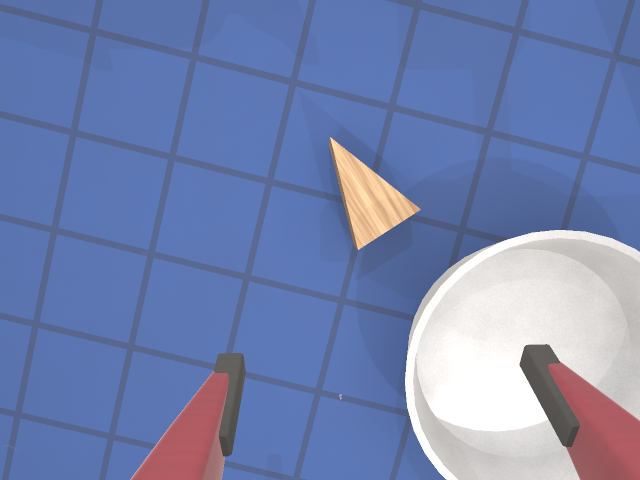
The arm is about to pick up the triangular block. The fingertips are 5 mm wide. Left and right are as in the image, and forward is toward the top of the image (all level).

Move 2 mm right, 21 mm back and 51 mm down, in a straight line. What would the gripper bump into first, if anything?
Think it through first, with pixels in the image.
Path of the gripper's tip: [382, 358] to [368, 366]
Height above the table: 105 mm to 54 mm
Nothing is in the way.
Answer: Nothing

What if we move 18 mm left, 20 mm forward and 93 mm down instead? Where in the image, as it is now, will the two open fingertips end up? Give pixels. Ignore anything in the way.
[239, 249] and [396, 244]
